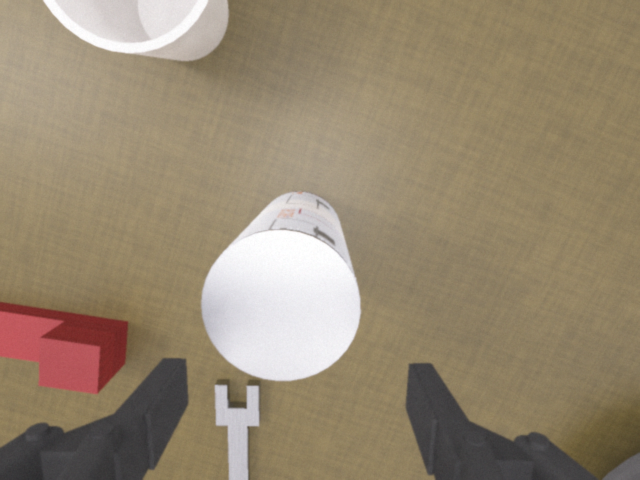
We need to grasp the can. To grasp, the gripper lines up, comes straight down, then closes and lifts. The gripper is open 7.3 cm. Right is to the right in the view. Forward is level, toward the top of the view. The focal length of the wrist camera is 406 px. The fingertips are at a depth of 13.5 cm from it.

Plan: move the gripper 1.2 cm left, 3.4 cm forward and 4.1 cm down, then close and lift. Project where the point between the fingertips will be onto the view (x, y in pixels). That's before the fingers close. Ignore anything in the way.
(272, 254)

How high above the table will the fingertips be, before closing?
9.9 cm

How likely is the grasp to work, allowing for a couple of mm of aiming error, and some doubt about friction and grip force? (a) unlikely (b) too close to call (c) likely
c

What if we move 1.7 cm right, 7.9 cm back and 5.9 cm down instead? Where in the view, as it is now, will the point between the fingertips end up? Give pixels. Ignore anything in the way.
(337, 458)
